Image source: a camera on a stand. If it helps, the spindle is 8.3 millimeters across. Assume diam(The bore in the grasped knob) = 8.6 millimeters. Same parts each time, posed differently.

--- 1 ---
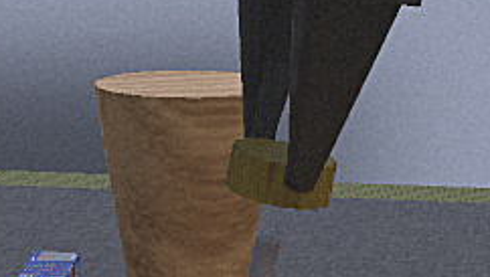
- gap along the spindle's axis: 15 mm

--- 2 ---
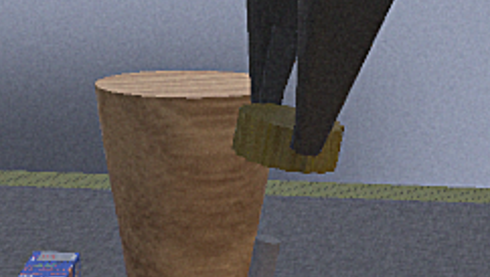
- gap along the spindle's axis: 27 mm

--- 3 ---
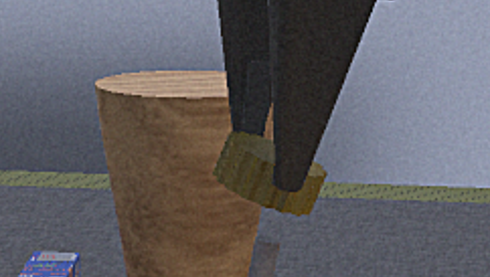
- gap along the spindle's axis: 15 mm

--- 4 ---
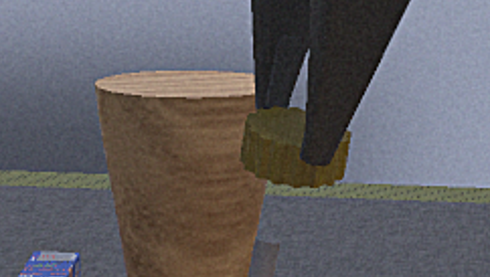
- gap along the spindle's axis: 25 mm

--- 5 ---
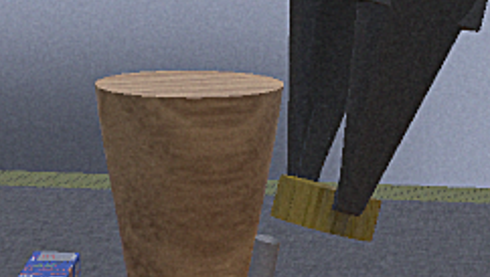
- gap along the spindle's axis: 5 mm

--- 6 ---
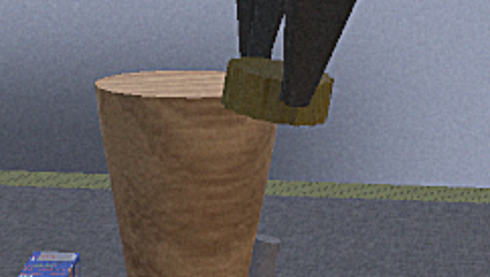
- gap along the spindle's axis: 42 mm

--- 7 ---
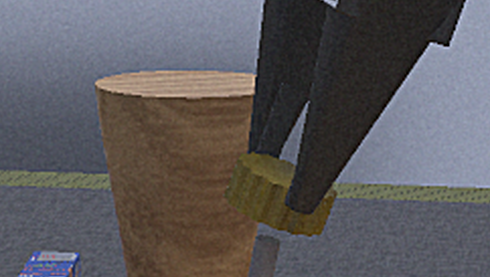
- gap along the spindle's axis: 7 mm

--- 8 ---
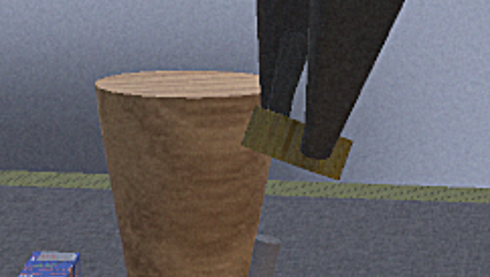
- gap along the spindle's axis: 24 mm
